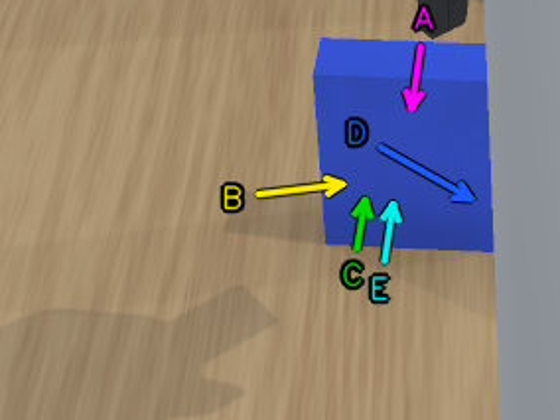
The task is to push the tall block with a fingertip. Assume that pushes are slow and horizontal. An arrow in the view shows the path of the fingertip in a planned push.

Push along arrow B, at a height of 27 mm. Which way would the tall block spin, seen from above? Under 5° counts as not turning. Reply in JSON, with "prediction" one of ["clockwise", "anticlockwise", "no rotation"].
{"prediction": "no rotation"}
